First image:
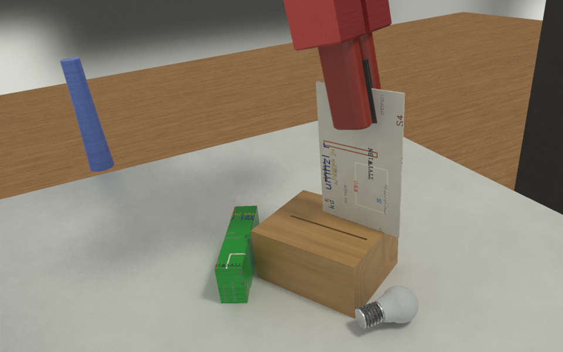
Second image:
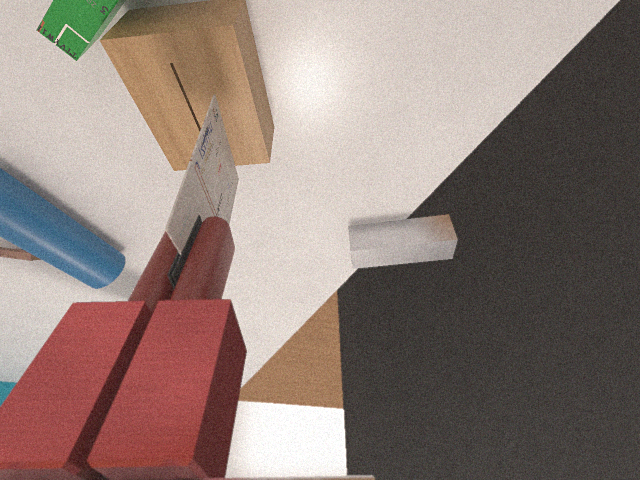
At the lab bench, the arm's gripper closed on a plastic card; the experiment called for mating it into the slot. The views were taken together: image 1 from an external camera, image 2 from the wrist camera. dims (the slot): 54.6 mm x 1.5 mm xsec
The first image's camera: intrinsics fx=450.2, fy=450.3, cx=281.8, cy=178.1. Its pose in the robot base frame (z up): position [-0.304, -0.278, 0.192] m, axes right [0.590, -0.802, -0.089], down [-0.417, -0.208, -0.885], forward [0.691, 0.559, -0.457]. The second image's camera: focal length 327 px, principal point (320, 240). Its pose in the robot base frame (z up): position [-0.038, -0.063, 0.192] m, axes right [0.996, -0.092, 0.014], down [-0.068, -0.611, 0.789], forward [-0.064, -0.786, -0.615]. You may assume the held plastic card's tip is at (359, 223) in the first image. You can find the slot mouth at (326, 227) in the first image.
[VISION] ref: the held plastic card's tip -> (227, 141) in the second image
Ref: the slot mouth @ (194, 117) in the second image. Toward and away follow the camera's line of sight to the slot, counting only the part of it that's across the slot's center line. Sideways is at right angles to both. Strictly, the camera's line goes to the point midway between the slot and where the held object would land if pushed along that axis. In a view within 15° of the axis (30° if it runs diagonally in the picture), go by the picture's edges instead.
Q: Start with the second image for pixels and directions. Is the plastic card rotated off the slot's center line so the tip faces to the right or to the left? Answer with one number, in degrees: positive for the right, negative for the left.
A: 0
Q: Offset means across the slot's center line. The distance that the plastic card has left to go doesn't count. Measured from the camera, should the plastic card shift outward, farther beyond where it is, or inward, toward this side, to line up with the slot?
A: Inward
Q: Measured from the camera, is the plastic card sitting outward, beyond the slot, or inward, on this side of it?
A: Outward
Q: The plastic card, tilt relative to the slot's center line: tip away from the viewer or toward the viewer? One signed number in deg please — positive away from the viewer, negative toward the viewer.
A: 0
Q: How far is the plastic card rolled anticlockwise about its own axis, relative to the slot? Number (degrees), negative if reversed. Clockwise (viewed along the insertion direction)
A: -4
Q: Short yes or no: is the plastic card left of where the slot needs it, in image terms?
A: No
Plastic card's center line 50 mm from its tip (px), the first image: (358, 149)
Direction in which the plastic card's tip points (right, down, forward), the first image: [0.09, 0.88, 0.46]
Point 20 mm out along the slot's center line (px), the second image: (185, 141)
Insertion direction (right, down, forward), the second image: [-0.01, -0.79, 0.61]
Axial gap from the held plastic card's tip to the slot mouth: 0 mm
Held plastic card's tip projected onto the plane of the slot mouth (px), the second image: (227, 141)
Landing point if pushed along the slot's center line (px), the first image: (359, 223)
